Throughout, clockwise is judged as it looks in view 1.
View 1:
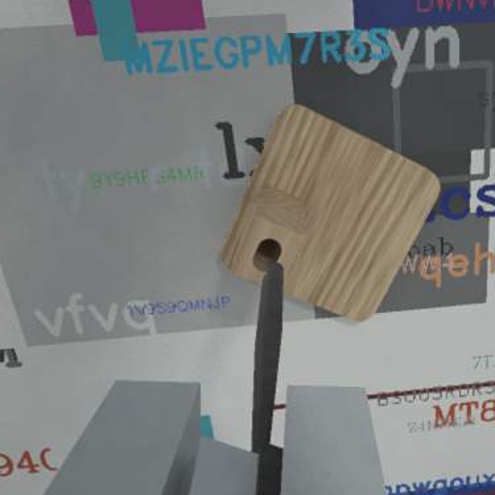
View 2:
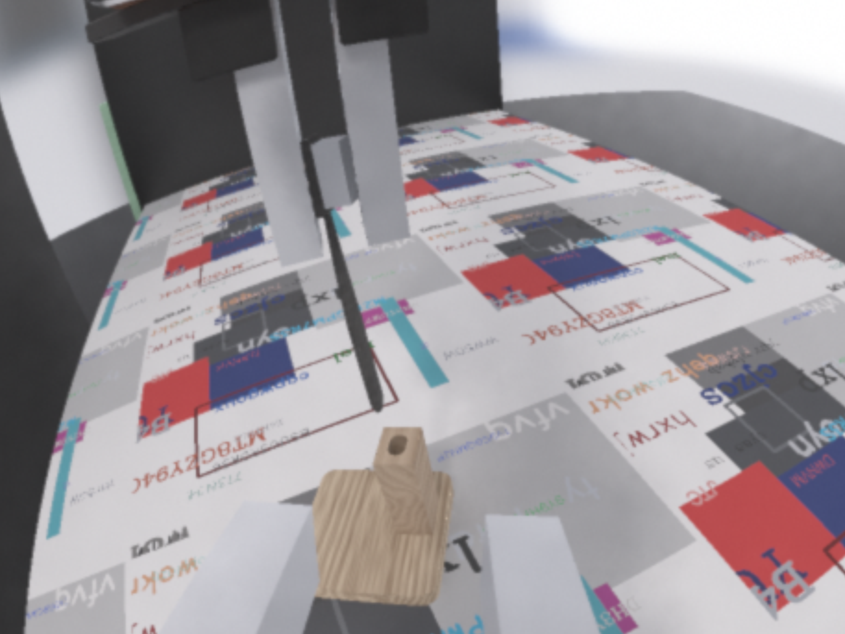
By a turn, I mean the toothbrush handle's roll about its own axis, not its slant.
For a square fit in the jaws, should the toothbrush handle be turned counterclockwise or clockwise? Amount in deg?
23° counterclockwise
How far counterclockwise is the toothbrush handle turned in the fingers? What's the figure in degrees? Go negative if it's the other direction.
-23
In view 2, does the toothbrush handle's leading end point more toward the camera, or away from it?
away
